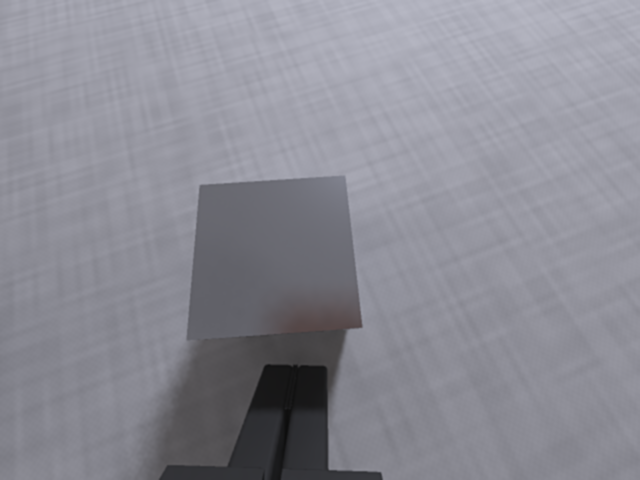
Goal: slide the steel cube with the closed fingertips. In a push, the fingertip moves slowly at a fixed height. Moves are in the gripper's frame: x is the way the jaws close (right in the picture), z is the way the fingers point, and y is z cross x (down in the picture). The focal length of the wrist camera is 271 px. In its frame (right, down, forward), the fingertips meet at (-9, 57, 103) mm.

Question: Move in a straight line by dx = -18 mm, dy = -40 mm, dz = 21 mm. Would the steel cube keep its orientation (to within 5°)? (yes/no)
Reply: no

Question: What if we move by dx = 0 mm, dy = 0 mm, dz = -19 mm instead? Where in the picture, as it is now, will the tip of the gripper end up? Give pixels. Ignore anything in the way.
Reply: (288, 432)
